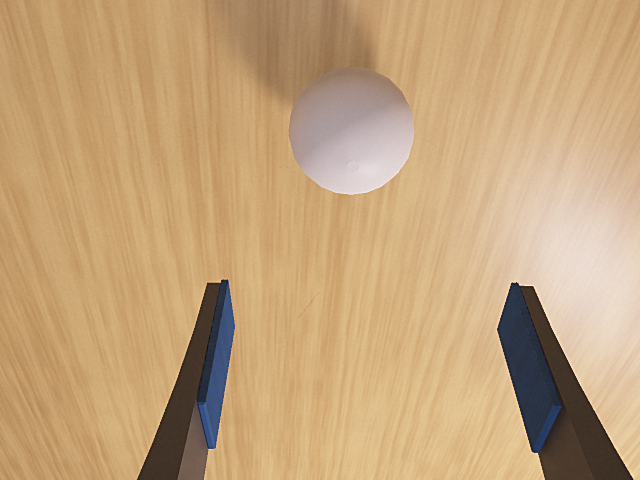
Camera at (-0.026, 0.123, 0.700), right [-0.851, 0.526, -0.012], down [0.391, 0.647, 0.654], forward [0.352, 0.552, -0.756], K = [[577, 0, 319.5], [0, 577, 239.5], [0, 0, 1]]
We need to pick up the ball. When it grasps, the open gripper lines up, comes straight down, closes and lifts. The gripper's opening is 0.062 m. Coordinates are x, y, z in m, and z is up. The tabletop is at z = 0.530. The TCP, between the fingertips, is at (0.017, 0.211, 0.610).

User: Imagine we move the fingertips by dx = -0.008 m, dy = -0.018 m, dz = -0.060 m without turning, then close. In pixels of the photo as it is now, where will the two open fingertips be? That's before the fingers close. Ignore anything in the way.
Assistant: (241, 100) and (459, 101)

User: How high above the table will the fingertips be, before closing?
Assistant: 0.019 m

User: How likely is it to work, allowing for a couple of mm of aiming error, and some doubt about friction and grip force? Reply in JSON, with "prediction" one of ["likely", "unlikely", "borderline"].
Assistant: {"prediction": "likely"}

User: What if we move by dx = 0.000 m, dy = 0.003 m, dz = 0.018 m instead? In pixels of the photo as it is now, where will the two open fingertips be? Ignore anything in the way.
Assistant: (230, 374) and (528, 378)

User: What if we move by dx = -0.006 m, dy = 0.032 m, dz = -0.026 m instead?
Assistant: (326, 295) and (540, 297)

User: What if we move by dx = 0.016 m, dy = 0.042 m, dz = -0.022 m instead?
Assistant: (284, 348) and (485, 350)

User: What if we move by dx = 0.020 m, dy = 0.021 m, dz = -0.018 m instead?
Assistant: (228, 324) and (446, 326)

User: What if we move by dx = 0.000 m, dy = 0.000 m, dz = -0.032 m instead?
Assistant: (247, 215) and (476, 217)

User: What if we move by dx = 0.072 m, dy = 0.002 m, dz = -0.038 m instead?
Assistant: (75, 299) and (266, 301)

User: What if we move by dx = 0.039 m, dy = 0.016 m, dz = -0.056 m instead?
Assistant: (192, 251) and (373, 252)
